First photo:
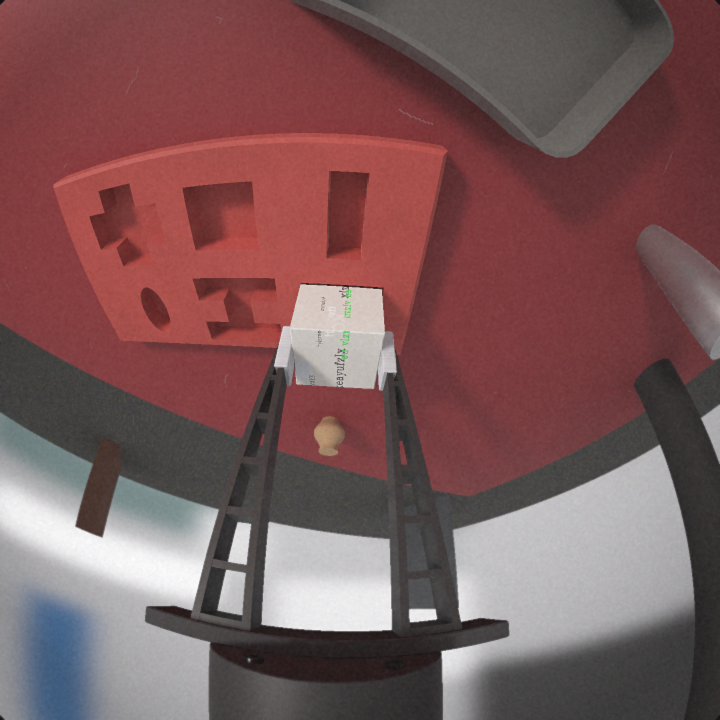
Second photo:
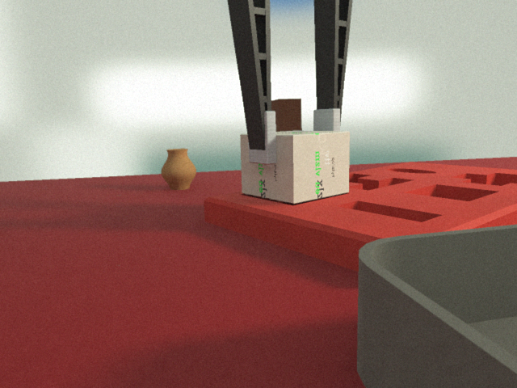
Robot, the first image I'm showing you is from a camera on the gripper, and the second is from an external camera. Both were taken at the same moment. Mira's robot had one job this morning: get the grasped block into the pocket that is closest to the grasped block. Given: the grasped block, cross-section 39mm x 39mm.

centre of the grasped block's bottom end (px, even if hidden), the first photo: (339, 316)
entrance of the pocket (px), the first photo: (340, 316)
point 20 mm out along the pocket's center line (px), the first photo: (338, 343)
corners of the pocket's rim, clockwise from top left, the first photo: (300, 282), (383, 287), (374, 344), (304, 340)
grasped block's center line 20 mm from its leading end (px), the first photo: (337, 344)
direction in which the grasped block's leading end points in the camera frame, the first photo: [0.01, -0.76, 0.65]
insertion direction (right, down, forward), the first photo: [0.00, -0.76, 0.65]
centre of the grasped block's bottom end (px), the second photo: (294, 193)
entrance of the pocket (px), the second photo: (293, 193)
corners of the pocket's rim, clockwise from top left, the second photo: (239, 194), (294, 184), (349, 193), (293, 205)
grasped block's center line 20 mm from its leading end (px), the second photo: (294, 154)
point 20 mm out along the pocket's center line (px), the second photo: (293, 155)
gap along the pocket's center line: 0.3 mm
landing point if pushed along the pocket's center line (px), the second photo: (294, 193)
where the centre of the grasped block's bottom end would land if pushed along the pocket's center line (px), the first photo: (339, 316)
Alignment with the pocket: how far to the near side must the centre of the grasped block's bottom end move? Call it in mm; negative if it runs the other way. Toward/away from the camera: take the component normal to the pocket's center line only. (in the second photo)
0.3
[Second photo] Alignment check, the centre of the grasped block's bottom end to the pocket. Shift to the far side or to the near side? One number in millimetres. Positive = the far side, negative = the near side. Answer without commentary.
-0.3
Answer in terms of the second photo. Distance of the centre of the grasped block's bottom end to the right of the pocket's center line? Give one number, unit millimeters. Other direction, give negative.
0.4
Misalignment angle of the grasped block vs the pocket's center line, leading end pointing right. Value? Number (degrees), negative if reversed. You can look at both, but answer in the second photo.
0
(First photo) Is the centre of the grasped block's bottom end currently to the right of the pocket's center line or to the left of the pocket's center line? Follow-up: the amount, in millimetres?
0.5 mm left
